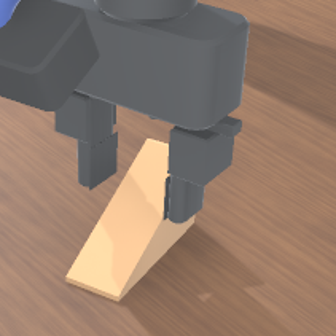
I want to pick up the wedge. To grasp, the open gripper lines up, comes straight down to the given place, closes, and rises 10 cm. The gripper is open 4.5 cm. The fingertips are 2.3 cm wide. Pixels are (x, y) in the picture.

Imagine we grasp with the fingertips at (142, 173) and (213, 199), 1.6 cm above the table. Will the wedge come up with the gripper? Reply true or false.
true
